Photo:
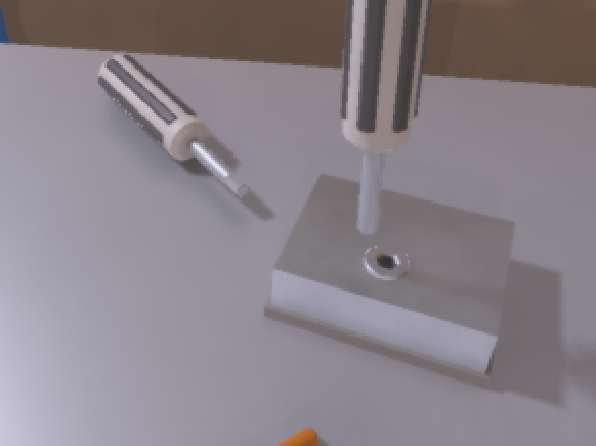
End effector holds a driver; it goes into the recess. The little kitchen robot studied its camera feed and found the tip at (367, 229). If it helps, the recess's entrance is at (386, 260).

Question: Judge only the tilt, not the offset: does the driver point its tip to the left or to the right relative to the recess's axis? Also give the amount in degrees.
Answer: right, 3 degrees
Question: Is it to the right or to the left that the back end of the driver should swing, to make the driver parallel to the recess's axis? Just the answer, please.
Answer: right
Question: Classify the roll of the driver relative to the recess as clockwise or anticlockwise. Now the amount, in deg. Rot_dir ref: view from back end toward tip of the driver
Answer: Can't tell exactly from this view: somewhere between 9 degrees anticlockwise and 44 degrees anticlockwise. A closer look or another angle would help.
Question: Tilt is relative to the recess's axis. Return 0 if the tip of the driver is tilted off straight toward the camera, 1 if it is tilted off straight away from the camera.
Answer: 0
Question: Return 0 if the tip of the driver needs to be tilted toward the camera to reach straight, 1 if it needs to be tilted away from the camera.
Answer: 1
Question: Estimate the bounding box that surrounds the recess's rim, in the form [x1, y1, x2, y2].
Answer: [376, 252, 397, 267]
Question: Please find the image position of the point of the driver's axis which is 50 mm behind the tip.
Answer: (377, 117)
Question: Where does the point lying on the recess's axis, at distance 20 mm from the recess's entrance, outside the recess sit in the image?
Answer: (394, 222)
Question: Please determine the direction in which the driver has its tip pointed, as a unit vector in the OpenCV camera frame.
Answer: [0.05, 0.82, 0.57]
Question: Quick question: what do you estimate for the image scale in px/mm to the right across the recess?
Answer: 2.7
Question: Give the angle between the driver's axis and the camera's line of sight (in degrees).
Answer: 49 degrees
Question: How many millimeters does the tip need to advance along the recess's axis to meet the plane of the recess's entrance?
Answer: 16.3 mm
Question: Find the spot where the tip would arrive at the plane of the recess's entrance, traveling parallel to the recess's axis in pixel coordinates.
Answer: (362, 260)
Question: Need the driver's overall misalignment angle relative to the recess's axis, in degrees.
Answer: 4 degrees
